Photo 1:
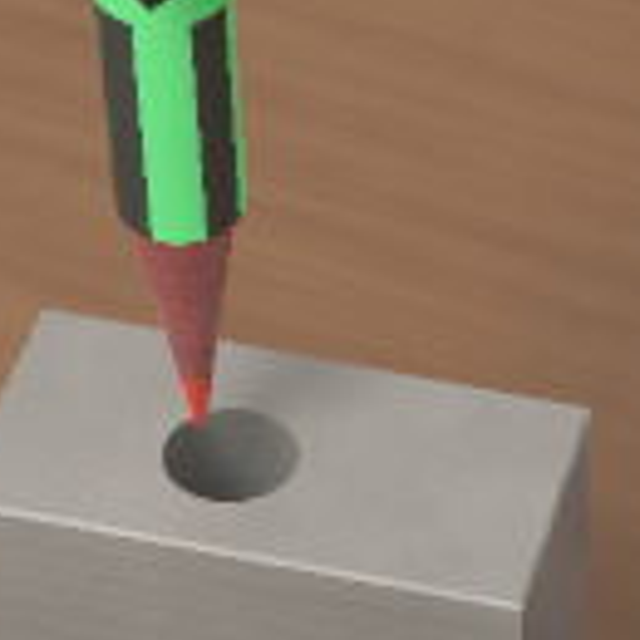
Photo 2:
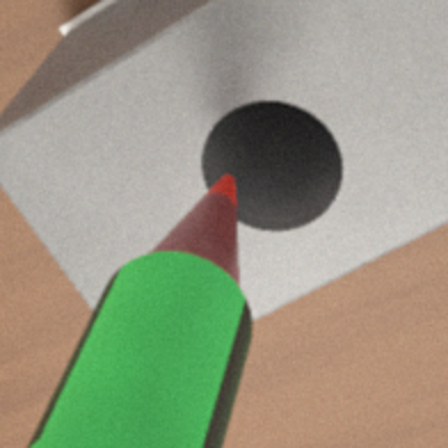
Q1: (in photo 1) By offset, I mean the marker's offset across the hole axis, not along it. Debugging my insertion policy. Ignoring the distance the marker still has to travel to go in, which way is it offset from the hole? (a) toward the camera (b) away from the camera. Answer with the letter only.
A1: b
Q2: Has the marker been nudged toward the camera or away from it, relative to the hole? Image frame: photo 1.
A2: Away from it
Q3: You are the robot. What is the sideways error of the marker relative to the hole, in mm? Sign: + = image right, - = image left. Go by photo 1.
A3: -3.6 mm
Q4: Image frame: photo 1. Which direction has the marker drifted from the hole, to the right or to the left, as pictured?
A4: It has drifted to the left.
